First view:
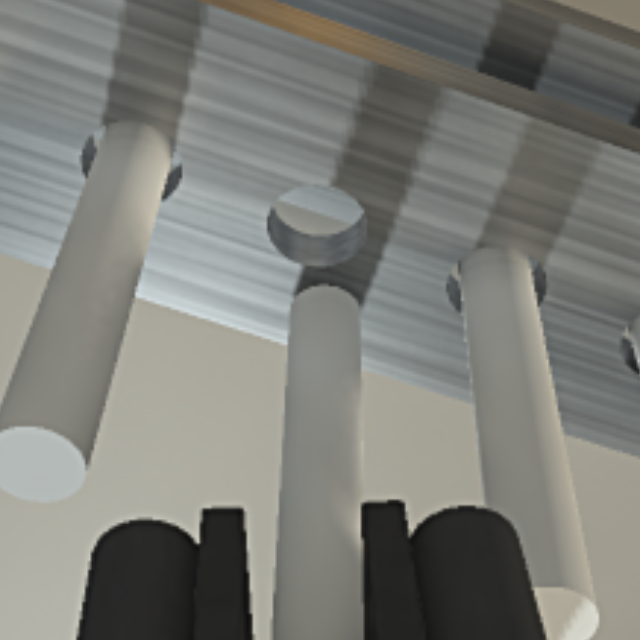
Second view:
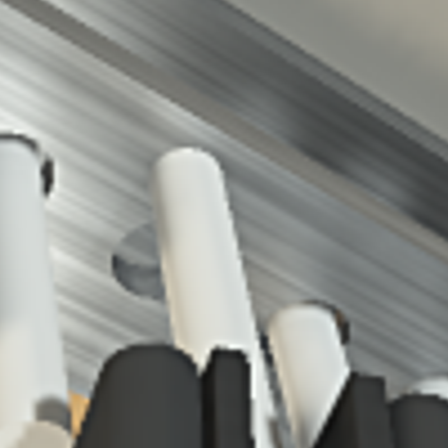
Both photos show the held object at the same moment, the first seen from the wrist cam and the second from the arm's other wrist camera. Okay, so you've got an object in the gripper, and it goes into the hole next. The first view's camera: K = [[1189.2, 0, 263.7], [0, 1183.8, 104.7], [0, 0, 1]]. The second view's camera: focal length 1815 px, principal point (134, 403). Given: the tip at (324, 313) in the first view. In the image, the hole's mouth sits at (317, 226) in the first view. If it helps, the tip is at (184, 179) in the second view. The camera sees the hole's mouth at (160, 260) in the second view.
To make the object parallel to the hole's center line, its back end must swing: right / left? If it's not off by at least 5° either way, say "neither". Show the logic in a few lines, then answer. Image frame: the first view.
Tip at (324, 313)
30 mm back along its center line: (319, 621)
If it were straight, that would be at (310, 619)
The difference has a component of 9.9 px right
At about 16.0 px/mm, that's 9.9 / 16.0 = 0.6 mm
Its back end leans asin(0.6 / 30) = 1° that way, so its tip points left
Answer: neither

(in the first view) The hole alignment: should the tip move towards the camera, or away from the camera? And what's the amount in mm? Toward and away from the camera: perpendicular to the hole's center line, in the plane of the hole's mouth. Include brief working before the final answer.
The first view: tip at (324, 313), hole at (317, 226)
The second view: tip at (184, 179), hole at (160, 260)
Let g be the gap along the axis, d the offset away from the first view's camera, and s the offset to the right in the first view
s ≈ 1.0 mm
In the first view it looks 7.2 mm out along the axis: 0.58 g + 0.82 d - 0.01 s = 7.2
In the second view it looks -6.0 mm out along the axis: 0.62 g - 0.69 d - 0.37 s = -6.0
Solving: g = 0.4 mm, d = 8.5 mm
Answer: 8.5 mm towards

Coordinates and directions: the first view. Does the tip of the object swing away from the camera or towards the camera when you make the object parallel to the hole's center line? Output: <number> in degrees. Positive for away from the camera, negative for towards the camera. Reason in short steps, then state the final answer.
Tip at (324, 313)
30 mm back along its center line: (319, 621)
If it were straight, that would be at (310, 619)
The difference has a component of 1.1 px away from the camera
At about 10.44 px/mm, that's 1.1 / 10.44 = 0.1 mm
Its back end leans asin(0.1 / 30) = 0° that way
Answer: 0
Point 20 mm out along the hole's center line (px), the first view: (306, 399)
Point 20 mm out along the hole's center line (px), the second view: (192, 422)
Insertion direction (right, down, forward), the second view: [-0.11, -0.67, 0.74]
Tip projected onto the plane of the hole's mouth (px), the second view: (183, 176)
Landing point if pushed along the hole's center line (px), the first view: (325, 309)
